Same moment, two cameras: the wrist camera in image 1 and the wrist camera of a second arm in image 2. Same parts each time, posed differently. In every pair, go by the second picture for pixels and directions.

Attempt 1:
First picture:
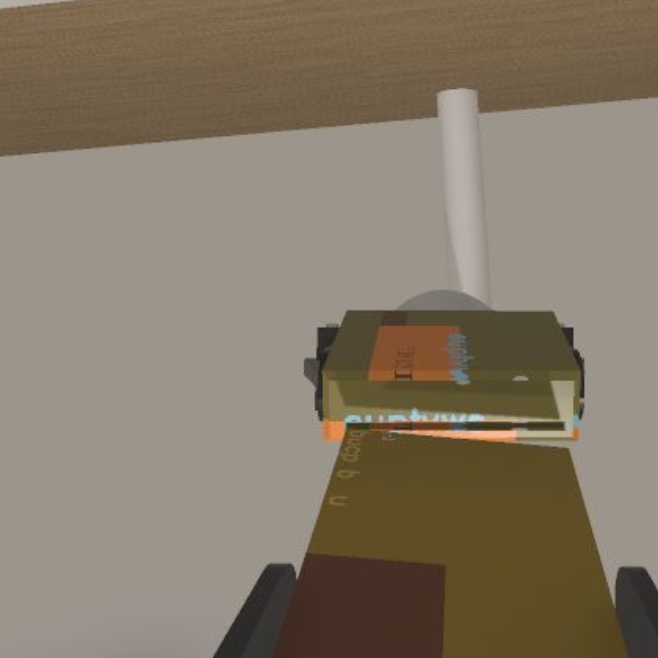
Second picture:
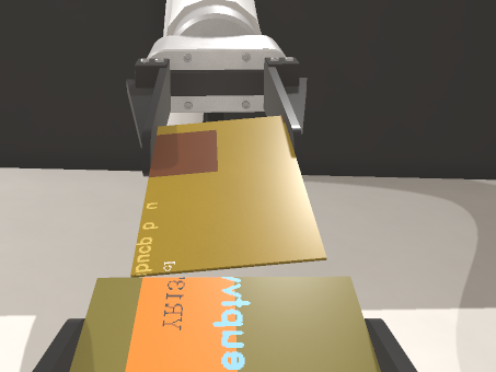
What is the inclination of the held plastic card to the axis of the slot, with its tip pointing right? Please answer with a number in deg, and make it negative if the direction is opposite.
1
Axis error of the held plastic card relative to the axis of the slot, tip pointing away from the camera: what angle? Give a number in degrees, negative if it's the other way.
0
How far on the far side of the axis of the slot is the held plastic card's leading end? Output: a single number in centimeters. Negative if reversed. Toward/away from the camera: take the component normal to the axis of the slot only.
-0.02
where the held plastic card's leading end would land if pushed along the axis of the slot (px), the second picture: (229, 286)

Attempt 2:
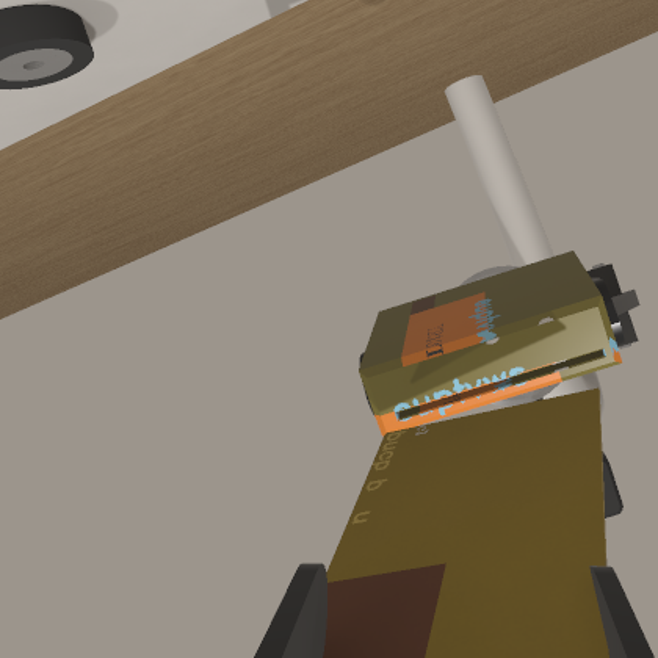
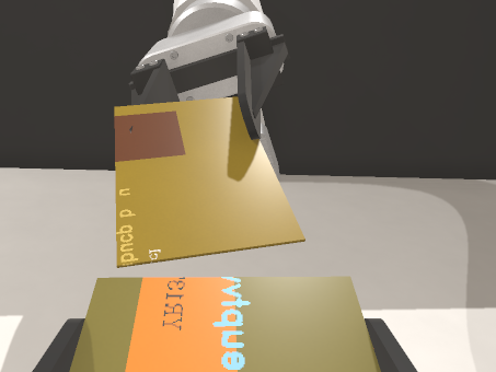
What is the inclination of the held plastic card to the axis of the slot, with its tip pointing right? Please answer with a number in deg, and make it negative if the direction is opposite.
11
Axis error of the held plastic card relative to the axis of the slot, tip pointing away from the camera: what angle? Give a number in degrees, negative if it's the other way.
5
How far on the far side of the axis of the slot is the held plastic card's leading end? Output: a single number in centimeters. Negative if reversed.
-0.10
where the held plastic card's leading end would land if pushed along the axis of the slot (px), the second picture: (214, 283)

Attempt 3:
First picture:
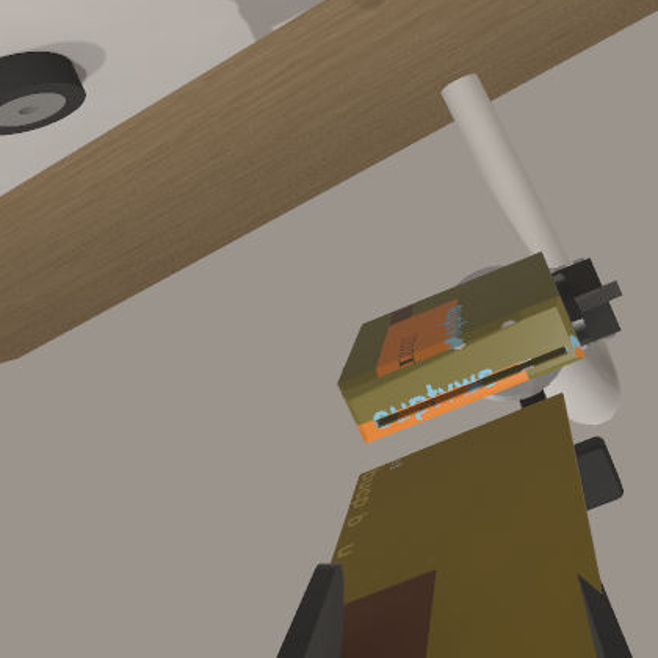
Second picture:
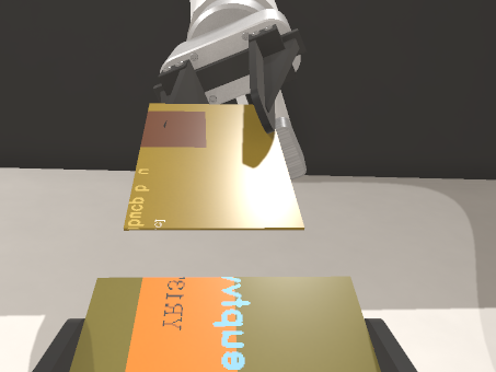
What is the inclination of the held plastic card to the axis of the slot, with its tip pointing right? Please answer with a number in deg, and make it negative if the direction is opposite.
2
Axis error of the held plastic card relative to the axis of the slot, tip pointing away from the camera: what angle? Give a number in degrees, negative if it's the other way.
0
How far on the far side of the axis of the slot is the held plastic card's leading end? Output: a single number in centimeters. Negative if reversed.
-0.20
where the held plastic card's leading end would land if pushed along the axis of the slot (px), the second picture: (214, 280)
